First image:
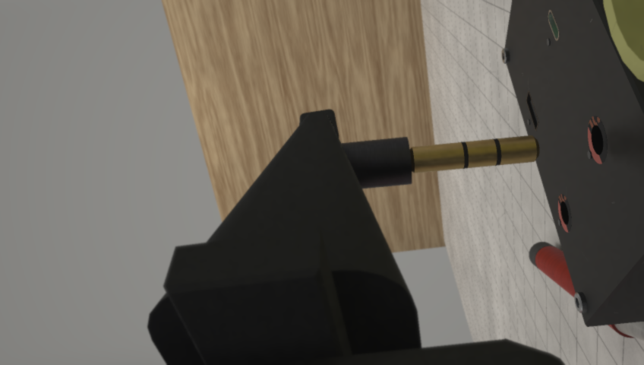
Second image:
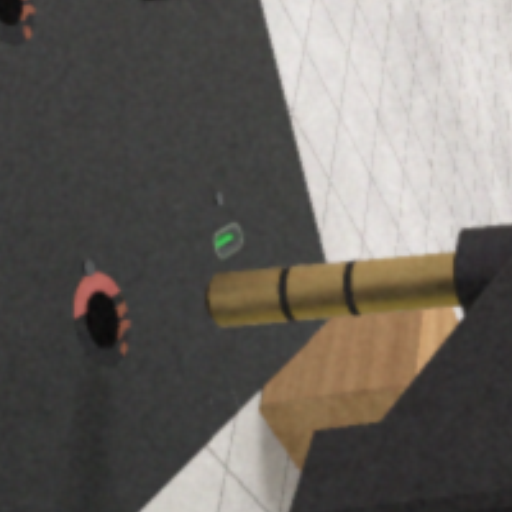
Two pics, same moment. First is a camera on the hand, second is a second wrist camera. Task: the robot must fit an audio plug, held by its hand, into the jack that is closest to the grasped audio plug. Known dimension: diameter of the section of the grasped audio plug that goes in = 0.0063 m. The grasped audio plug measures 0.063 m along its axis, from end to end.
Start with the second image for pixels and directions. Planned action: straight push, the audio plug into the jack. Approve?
No. Swing the audio plug's tail end 3° up in the image, pivoting on its tip. Then push it straight in.
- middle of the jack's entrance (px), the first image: (597, 139)
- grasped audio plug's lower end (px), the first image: (536, 148)
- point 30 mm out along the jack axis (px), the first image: (466, 157)
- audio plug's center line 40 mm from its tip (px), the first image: (367, 164)
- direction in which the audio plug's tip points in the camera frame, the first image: [0.99, -0.09, -0.07]
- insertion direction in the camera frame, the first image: [0.98, -0.13, -0.11]
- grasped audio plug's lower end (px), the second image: (213, 300)
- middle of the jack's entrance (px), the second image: (102, 320)
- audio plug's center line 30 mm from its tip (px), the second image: (467, 278)
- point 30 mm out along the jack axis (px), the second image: (348, 282)
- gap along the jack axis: 13.7 mm
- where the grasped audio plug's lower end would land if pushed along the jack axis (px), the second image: (102, 317)
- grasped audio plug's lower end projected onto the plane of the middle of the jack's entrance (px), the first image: (596, 140)

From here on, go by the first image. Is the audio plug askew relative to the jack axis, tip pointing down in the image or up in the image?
down

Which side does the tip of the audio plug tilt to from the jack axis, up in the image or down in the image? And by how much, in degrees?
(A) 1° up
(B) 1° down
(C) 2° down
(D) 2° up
C
